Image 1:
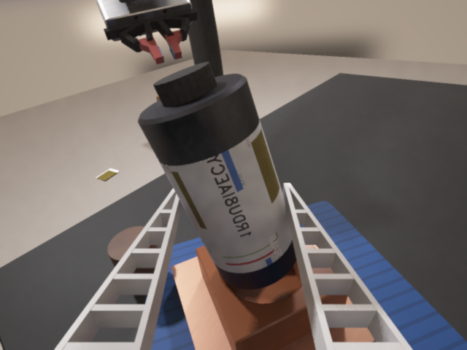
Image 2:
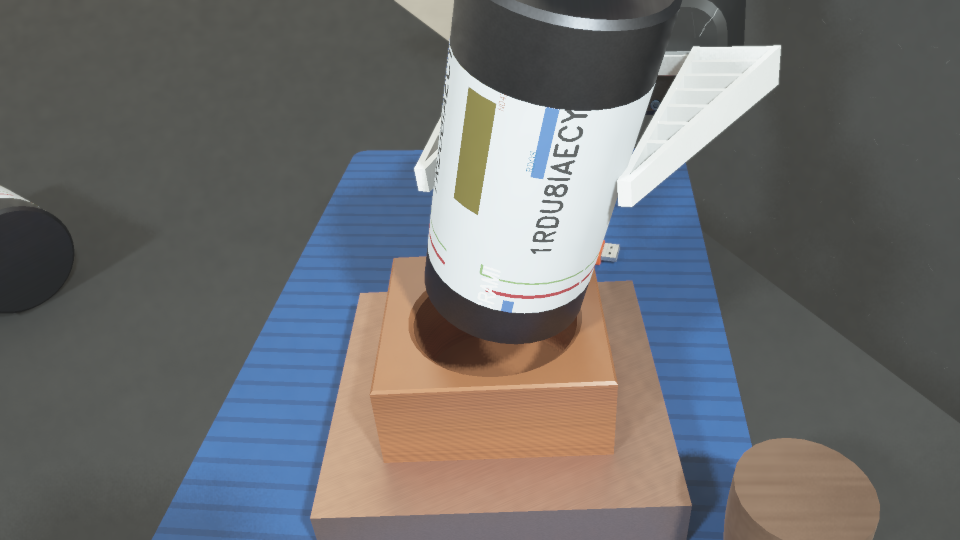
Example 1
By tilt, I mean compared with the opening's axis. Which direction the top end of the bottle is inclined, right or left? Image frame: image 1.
It is inclined to the left.
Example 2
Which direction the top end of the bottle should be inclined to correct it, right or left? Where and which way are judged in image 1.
It should be inclined to the right.
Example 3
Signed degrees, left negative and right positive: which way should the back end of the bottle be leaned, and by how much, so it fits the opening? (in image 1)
+14°
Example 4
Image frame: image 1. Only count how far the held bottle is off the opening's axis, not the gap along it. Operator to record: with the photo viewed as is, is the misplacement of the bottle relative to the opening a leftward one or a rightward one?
Leftward
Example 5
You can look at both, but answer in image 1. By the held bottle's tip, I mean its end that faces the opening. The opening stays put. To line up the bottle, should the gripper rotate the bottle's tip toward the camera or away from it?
Rotate the tip 3° away from the camera.
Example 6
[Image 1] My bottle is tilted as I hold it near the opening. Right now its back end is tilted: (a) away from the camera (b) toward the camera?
a
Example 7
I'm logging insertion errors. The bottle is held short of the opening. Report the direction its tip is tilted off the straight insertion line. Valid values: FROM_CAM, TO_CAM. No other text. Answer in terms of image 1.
TO_CAM
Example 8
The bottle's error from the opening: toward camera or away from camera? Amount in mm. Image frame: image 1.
Toward camera, 3 mm.
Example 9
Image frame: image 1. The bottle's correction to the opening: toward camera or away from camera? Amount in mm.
Away from camera, 3 mm.
